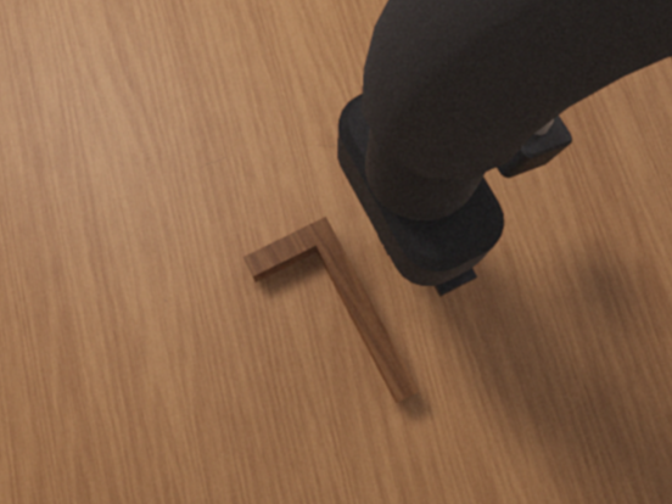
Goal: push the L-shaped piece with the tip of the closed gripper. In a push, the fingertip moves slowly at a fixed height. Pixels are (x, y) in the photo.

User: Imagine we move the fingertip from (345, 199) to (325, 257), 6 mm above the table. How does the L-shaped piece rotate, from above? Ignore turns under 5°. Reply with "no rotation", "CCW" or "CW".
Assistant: CCW
